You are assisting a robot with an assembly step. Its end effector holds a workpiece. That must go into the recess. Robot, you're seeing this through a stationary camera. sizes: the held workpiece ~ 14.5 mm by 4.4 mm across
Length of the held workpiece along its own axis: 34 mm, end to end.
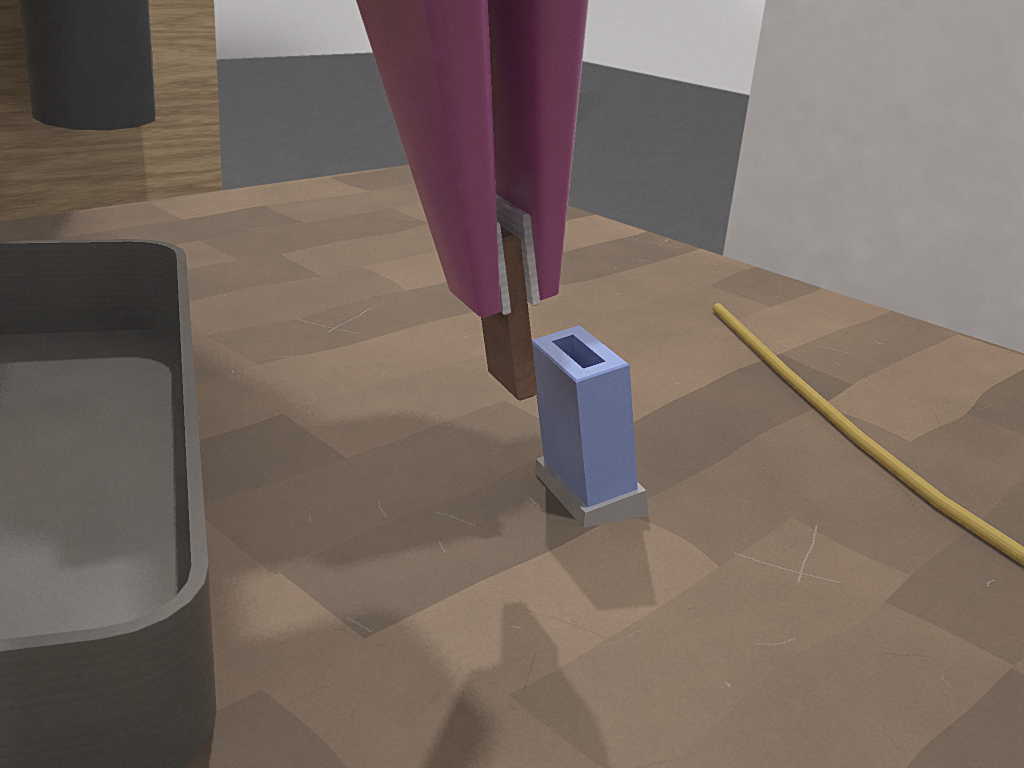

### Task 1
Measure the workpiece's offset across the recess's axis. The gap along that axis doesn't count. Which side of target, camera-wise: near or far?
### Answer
Near.
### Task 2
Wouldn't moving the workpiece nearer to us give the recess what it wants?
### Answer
No
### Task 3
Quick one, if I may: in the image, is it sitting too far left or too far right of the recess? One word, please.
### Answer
left
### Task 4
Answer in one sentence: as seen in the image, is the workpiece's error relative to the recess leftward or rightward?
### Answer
Its error is leftward.
